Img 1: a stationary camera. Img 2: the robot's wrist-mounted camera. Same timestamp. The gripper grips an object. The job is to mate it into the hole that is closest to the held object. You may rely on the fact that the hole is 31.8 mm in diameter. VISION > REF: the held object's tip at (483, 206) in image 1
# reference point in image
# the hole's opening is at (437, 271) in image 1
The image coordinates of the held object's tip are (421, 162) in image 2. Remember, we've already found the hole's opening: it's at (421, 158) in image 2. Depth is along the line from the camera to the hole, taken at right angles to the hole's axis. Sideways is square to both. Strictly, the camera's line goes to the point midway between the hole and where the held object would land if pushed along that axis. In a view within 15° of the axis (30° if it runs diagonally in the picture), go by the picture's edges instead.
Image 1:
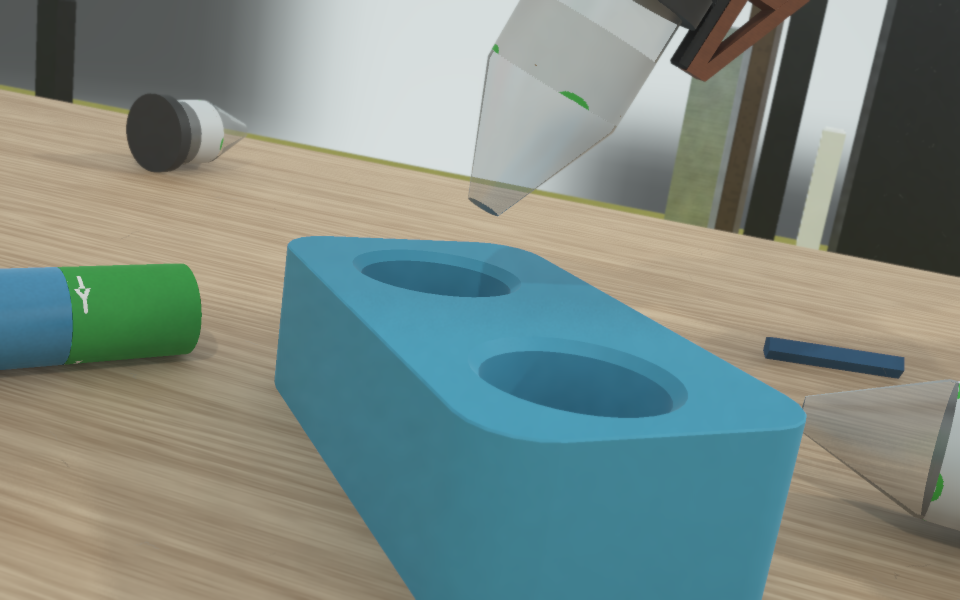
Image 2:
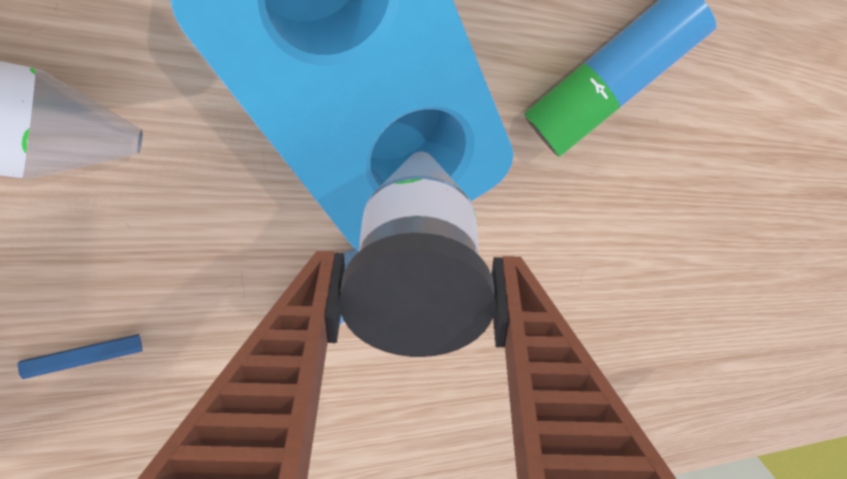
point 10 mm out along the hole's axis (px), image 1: (443, 225)
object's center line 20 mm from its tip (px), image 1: (536, 117)
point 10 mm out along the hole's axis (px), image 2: (433, 176)
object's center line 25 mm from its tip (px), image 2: (419, 220)
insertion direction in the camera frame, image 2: [-0.37, -0.63, 0.69]
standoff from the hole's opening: 17.2 mm
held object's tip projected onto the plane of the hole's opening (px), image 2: (399, 130)
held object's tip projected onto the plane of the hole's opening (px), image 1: (470, 290)

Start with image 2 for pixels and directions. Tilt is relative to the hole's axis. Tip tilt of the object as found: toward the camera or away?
As found, the tip is tilted 11° away from the camera.

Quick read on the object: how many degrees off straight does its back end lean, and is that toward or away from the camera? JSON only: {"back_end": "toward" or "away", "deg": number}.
{"back_end": "toward", "deg": 11}

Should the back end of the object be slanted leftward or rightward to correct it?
It should be slanted rightward.

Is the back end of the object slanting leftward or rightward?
It slants leftward.

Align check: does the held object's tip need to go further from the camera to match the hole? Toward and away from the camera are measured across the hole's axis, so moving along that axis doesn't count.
yes

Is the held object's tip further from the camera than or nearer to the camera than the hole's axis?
nearer
